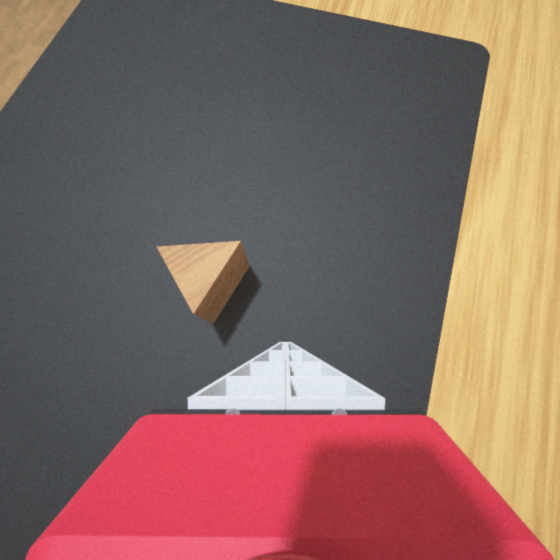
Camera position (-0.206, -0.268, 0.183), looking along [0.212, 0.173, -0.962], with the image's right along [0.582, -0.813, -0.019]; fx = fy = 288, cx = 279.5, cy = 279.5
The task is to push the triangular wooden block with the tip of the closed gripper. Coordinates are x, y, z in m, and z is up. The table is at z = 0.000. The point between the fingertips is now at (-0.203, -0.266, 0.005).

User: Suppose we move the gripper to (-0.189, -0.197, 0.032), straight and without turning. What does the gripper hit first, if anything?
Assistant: The triangular wooden block
